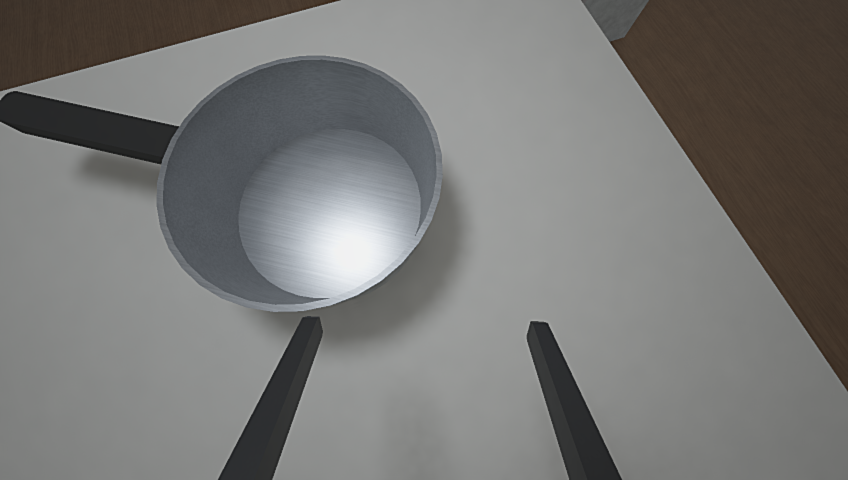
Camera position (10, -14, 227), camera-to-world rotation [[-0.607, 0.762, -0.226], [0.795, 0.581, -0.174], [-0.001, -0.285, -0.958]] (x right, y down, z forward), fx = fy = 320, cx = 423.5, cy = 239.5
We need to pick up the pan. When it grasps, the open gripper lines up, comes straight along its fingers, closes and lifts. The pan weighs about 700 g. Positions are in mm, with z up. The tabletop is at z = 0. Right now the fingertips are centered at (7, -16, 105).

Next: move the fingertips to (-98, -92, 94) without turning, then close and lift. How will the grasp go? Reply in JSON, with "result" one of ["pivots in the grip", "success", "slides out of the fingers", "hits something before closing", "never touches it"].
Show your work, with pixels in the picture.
Open fingertips: (357, 65) and (505, 67)
Their height above the table: 94 mm
Way in: clear.
Between the pads: nothing. They close 39 mm to the side of it.
Answer: {"result": "never touches it"}
